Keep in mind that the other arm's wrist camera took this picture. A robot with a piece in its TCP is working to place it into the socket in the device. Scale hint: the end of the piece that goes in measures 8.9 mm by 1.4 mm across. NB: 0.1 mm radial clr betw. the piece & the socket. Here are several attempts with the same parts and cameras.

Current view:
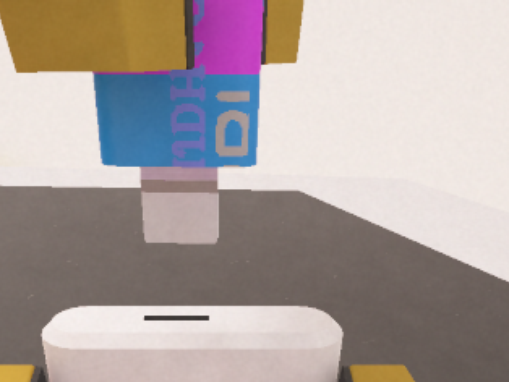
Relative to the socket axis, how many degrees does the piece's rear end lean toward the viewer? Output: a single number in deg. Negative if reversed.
0

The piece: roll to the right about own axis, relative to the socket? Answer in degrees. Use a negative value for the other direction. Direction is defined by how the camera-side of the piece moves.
-3

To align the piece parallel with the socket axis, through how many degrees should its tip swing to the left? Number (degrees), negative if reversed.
0

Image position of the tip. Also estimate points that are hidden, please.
(181, 241)

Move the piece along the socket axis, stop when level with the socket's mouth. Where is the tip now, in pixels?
(183, 327)

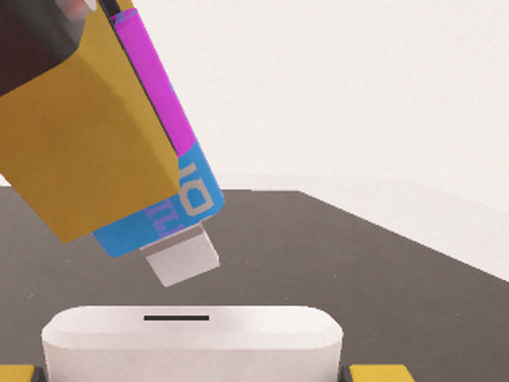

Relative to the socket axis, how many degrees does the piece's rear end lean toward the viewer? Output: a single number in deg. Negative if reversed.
18

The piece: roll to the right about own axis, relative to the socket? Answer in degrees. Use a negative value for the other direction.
0

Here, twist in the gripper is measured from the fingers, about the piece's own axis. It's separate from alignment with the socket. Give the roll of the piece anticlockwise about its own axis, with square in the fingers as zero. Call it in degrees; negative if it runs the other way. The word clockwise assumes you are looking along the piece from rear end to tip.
0

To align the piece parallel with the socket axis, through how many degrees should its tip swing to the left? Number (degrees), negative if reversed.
25

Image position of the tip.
(192, 273)

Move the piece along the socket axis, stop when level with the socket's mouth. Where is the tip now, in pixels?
(192, 298)

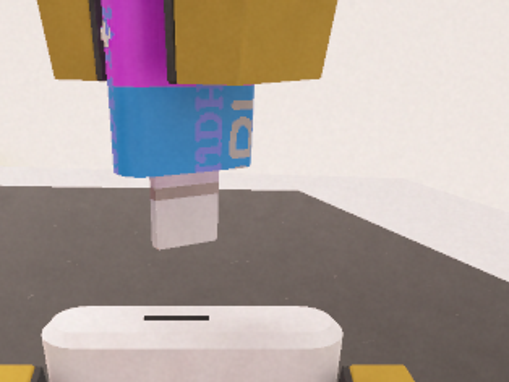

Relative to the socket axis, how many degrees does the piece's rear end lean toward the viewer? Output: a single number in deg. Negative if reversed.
0

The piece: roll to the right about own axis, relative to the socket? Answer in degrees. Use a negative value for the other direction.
32

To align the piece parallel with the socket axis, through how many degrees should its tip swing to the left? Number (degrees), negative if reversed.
-1

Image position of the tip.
(185, 243)

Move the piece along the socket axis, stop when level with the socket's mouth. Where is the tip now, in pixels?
(187, 317)

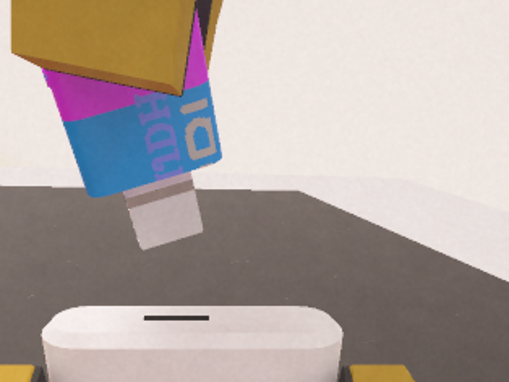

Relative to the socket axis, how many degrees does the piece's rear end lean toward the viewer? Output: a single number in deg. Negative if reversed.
9

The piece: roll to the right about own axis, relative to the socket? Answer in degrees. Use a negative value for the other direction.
14

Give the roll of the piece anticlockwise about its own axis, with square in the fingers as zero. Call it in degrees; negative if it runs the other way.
15

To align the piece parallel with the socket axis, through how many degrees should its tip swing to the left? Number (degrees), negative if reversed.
12

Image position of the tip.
(171, 239)

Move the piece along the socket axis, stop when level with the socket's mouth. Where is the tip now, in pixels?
(174, 304)

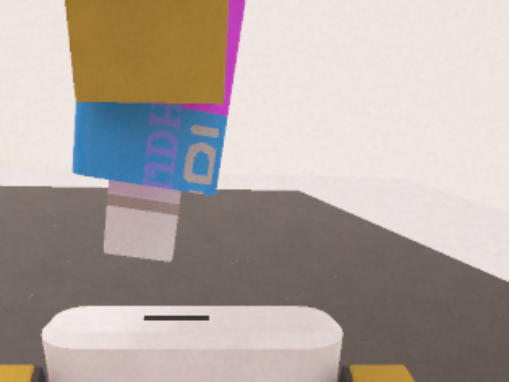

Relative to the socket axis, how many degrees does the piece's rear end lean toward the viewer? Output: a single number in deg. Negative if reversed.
-5

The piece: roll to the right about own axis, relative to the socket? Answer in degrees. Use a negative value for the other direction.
6

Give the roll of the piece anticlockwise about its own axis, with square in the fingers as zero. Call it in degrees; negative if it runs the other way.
0

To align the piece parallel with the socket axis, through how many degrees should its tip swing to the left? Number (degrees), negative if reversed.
-10

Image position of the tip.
(138, 256)

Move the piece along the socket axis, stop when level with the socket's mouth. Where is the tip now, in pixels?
(142, 317)

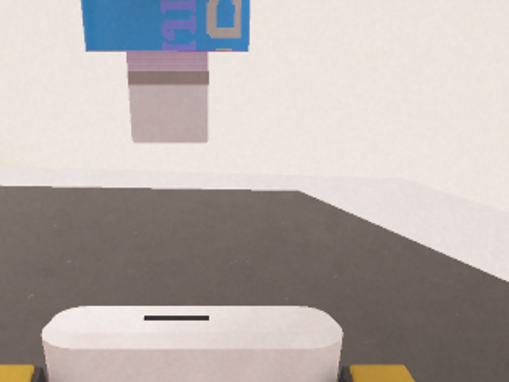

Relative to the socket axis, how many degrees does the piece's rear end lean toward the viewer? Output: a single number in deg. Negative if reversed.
0

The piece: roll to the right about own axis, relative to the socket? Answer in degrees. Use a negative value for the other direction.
0

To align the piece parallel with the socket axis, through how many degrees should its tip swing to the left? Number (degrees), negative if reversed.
0

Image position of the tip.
(170, 142)

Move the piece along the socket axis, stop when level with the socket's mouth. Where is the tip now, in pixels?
(176, 317)

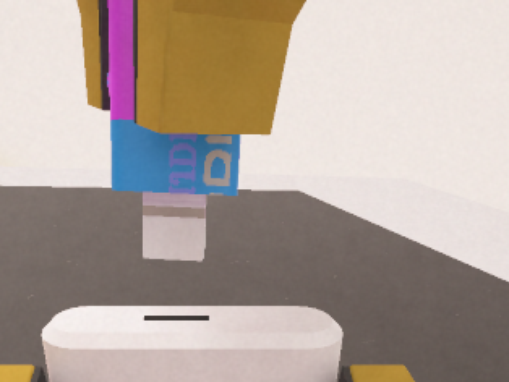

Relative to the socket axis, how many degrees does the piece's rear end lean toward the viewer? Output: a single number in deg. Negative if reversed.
-11

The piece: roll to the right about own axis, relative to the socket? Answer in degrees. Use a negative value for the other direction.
-5

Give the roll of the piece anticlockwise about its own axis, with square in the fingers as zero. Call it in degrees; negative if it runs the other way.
-31

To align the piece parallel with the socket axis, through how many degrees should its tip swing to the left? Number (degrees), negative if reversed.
-3

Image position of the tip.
(173, 259)

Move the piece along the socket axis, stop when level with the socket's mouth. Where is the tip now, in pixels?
(174, 295)

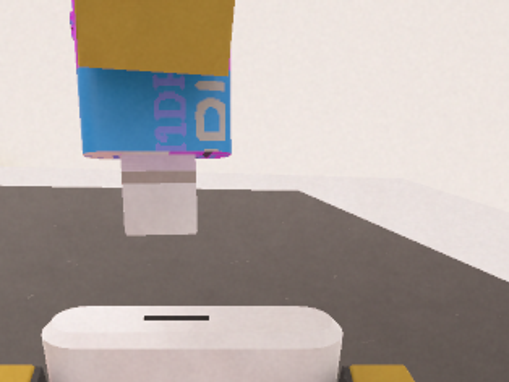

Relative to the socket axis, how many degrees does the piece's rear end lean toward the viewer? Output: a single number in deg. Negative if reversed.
-16

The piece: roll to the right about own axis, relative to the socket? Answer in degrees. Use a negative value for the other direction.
8

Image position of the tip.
(161, 234)

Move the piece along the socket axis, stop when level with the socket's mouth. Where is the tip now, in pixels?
(165, 323)
